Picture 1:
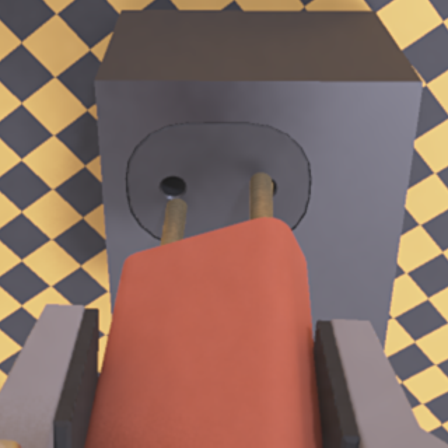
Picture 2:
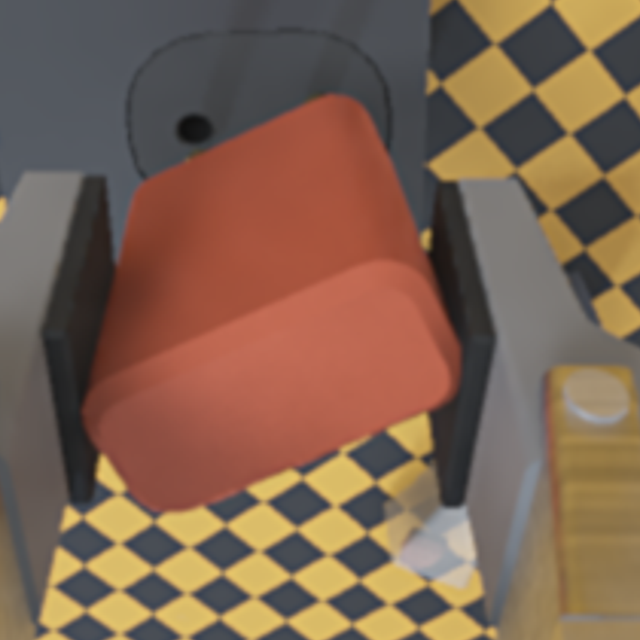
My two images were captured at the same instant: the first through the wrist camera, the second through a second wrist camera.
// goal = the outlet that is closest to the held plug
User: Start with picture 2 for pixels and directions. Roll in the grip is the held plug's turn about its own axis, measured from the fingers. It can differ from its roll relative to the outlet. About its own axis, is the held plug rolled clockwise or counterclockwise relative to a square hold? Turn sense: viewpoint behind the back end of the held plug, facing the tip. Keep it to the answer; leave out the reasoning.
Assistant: counterclockwise
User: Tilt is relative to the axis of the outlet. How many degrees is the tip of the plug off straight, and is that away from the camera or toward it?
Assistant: 7°, away from the camera
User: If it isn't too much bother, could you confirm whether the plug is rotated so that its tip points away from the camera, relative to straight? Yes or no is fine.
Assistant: Yes
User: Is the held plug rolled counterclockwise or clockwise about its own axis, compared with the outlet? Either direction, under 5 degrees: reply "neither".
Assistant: counterclockwise
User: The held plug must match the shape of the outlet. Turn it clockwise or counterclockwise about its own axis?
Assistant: clockwise
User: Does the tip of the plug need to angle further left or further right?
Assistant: Further right
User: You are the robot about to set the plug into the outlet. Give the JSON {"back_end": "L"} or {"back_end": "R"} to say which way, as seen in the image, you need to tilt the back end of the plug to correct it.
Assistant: {"back_end": "L"}
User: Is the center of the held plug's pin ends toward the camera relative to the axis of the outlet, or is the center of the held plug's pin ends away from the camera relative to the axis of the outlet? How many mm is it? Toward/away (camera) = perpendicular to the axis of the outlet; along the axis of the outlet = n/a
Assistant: 0 mm
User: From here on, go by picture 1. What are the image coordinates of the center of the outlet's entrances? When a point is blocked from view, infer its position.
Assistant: [218, 188]
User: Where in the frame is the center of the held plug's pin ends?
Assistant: [218, 192]
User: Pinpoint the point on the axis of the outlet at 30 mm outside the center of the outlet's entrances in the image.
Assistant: [219, 289]
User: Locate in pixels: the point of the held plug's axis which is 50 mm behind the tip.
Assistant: [203, 425]
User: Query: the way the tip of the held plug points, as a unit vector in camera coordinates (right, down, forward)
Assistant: [0.06, -0.50, 0.86]
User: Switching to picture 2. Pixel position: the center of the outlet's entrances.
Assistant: [259, 129]
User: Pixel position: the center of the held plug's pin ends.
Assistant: [258, 133]
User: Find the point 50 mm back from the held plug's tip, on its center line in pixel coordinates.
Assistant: [269, 319]
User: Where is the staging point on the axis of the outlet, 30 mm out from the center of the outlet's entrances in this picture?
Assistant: [253, 246]
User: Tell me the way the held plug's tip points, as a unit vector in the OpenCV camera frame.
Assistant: [-0.04, -0.36, 0.93]
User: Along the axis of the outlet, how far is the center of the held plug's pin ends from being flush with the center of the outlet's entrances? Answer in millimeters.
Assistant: 2 mm
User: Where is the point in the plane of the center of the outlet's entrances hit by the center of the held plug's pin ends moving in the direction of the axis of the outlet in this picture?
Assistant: [259, 128]
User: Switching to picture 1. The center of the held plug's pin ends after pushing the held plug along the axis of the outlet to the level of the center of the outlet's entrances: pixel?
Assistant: [218, 188]
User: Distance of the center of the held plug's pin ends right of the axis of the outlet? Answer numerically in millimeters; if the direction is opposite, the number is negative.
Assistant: 0
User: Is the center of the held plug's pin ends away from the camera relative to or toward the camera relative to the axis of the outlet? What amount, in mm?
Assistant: 0 mm
